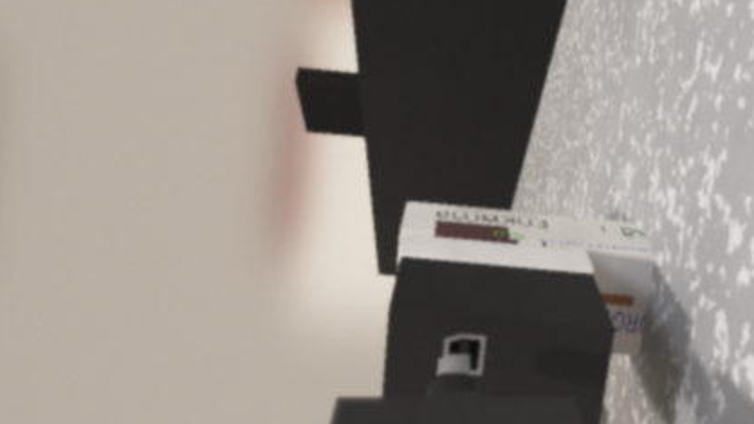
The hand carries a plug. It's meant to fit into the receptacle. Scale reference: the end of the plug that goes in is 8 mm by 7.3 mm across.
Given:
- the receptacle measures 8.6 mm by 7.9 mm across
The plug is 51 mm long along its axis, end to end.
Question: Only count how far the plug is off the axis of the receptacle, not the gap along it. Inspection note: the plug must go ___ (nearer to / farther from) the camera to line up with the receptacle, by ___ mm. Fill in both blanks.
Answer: Farther from, 2.0 mm

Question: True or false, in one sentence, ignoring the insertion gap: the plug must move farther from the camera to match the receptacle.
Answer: True, it must move farther from the camera.

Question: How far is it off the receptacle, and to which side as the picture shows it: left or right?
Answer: 2.3 mm to the left

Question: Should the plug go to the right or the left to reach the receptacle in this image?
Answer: The right
